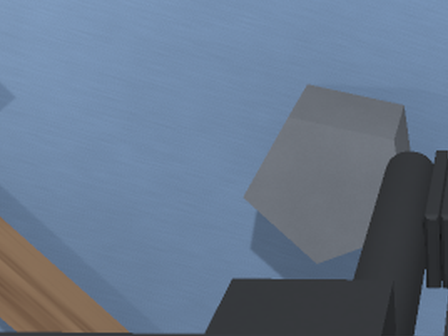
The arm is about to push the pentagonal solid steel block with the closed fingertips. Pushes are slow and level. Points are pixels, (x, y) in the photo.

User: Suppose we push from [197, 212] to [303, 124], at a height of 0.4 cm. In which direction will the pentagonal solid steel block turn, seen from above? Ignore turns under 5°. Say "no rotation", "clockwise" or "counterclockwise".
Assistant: clockwise
